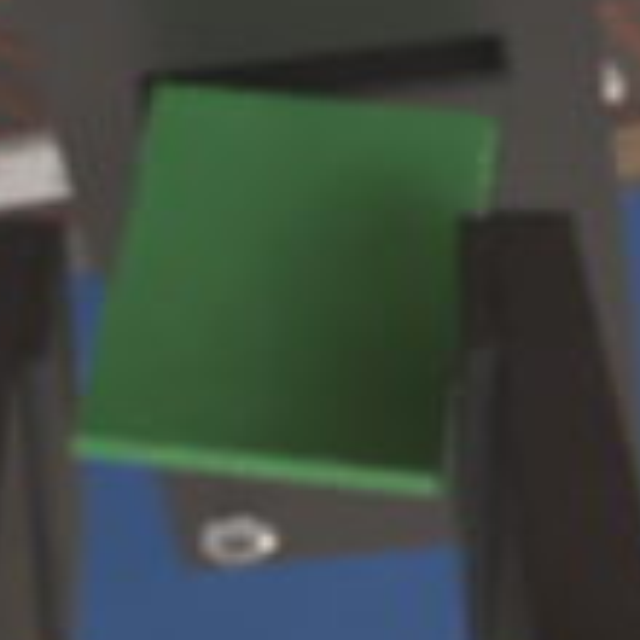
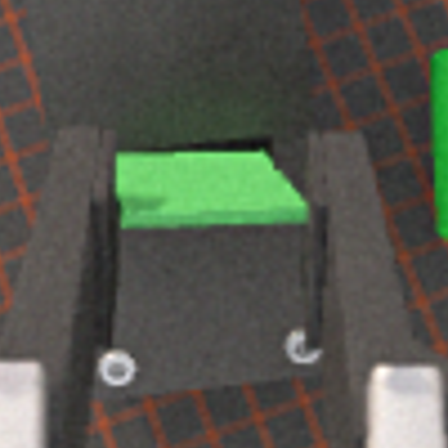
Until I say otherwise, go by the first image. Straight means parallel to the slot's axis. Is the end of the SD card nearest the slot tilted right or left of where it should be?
right

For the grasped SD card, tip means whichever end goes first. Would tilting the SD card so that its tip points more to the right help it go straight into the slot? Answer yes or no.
no

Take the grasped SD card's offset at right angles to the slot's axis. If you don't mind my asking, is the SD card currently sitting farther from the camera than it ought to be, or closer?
farther

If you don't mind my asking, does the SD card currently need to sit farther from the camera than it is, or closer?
closer

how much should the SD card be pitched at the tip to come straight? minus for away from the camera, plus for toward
-2°

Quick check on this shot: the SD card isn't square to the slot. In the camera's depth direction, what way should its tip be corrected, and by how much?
Away from the camera, 2°

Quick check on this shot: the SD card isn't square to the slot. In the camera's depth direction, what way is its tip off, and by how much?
Toward the camera, 2°

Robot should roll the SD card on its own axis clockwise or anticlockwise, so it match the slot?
anticlockwise

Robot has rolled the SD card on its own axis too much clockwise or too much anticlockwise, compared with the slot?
clockwise
